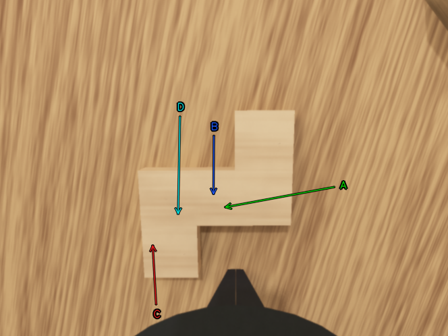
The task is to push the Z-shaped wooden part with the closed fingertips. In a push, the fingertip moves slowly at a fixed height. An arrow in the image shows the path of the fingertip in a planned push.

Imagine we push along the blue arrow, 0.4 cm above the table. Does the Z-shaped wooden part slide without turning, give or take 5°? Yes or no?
Yes
